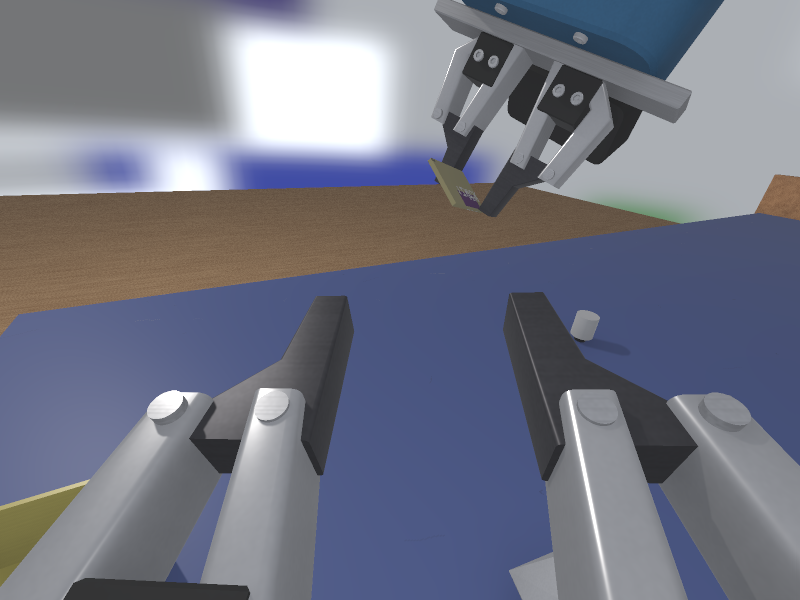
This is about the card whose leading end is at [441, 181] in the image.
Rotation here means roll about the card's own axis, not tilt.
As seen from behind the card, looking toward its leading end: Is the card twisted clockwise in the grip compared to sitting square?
No
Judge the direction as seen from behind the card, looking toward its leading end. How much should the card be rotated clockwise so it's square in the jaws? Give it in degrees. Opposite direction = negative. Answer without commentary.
24.7
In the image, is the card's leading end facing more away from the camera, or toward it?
Toward
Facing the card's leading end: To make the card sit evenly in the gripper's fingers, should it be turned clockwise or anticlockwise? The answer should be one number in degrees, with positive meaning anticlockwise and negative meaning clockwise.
24.7
